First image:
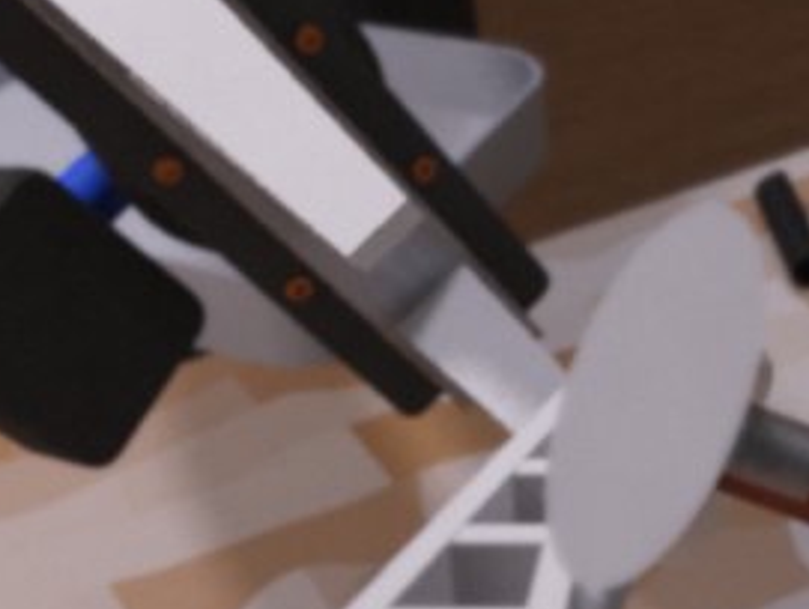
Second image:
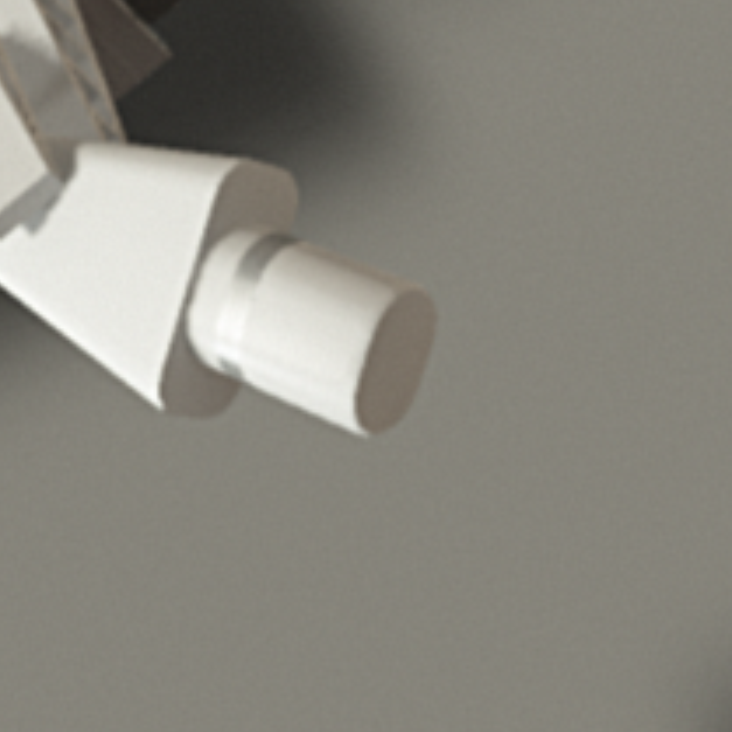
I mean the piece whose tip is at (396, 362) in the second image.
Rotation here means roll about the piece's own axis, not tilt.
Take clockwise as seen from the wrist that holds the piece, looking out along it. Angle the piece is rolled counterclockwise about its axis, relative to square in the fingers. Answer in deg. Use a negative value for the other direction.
-21
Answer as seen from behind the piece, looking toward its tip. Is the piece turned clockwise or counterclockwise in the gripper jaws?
Clockwise
